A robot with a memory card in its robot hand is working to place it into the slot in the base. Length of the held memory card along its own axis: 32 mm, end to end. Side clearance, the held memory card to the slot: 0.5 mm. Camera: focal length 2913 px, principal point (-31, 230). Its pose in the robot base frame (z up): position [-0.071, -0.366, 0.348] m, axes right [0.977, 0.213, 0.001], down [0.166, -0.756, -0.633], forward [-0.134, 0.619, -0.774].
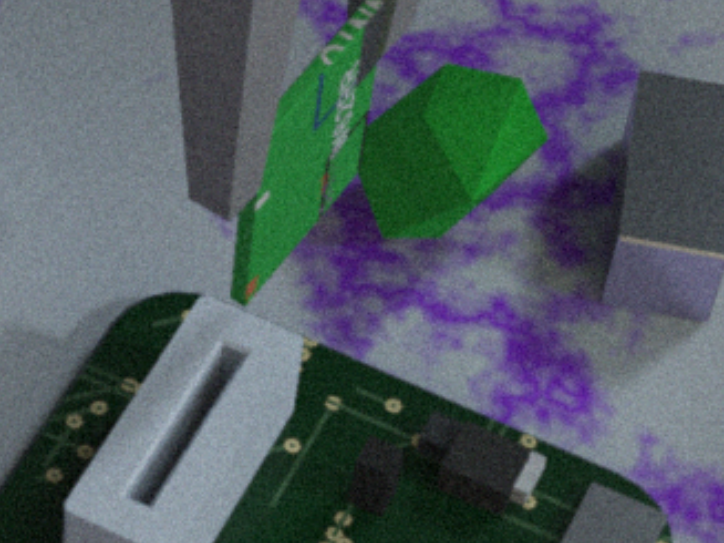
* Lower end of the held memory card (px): (295, 234)
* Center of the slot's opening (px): (186, 421)
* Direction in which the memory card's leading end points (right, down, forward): [0.02, 0.56, 0.83]
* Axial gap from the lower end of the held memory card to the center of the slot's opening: 13 mm
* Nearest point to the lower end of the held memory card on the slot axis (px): (193, 354)
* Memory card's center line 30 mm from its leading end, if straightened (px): (320, 59)
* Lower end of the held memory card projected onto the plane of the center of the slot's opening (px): (286, 301)
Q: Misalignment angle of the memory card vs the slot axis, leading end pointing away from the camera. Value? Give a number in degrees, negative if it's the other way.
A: 5
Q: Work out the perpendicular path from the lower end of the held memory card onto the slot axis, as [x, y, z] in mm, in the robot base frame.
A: [-8.8, -19.9, 0.0]
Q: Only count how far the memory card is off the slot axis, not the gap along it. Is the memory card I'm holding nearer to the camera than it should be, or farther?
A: It's farther than it should be.
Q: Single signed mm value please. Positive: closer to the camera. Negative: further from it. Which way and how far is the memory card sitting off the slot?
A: -19
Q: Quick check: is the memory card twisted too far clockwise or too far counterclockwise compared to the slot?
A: clockwise
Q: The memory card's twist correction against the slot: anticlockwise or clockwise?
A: The twist correction is anticlockwise.
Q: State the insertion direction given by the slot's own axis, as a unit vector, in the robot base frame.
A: [0.00, 0.00, -1.00]
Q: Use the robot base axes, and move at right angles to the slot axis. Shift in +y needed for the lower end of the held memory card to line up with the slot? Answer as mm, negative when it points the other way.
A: -20
